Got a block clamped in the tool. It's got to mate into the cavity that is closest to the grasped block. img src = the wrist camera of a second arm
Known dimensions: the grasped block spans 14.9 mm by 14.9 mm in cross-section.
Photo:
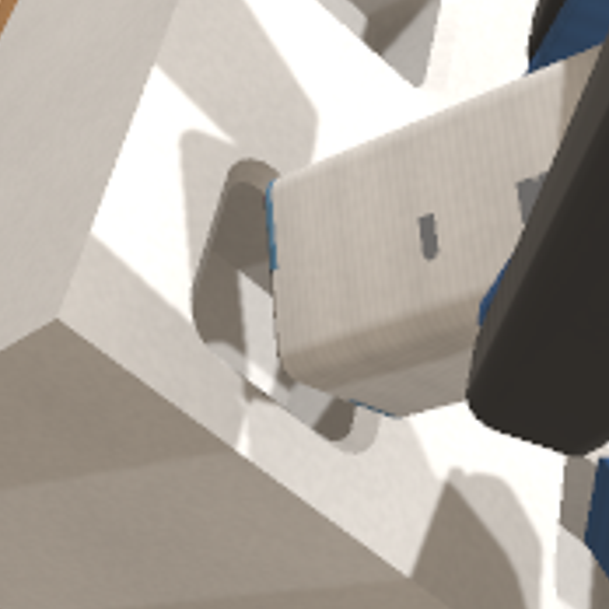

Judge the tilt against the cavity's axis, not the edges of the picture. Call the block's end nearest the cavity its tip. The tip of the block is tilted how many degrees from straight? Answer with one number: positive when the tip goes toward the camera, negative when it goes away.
+7°
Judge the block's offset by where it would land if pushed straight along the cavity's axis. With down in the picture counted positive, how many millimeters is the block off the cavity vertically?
0.9 mm
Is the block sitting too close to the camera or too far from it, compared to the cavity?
Too close
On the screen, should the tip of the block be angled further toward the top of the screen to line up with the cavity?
No
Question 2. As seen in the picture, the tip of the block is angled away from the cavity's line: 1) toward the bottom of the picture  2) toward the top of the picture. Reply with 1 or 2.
2
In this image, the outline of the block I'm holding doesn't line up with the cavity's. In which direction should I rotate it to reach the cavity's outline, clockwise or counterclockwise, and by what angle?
Clockwise, 24°.
